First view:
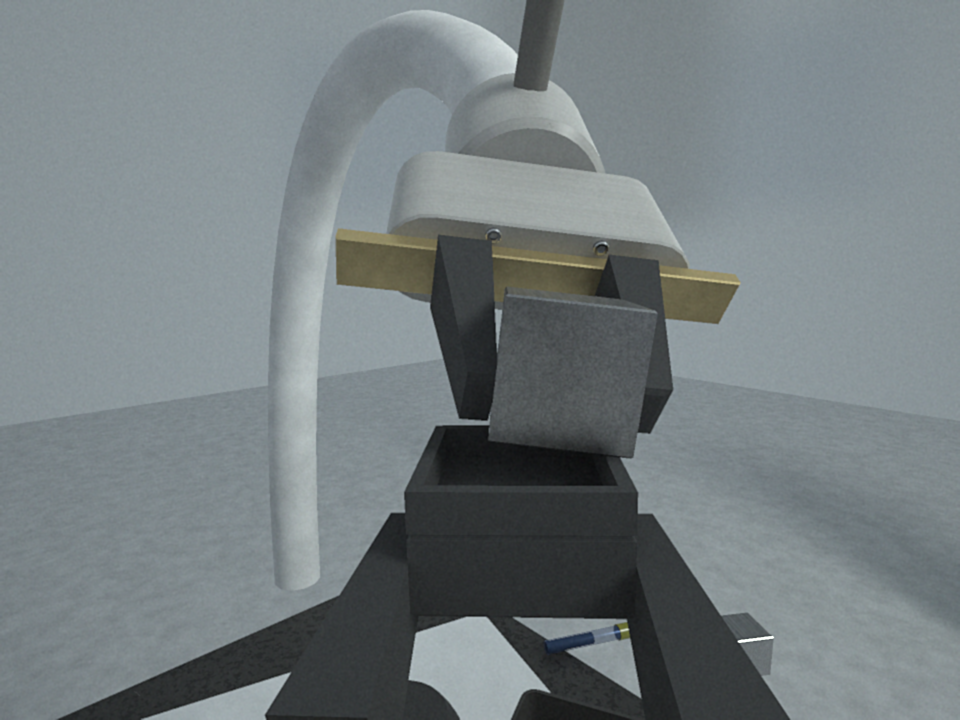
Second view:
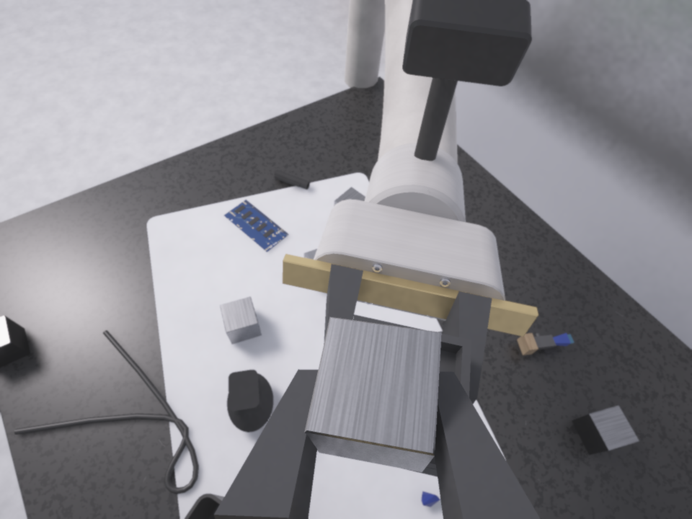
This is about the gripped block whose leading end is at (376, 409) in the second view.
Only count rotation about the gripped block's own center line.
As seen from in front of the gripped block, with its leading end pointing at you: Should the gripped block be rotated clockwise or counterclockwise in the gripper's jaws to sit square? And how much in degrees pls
clockwise, 8°
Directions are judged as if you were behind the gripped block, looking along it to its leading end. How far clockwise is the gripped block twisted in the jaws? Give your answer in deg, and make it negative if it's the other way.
8
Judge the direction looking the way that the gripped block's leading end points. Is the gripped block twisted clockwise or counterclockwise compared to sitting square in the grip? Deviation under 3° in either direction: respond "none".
clockwise
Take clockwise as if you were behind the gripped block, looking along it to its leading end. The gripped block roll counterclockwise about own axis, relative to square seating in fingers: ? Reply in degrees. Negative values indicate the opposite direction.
-8
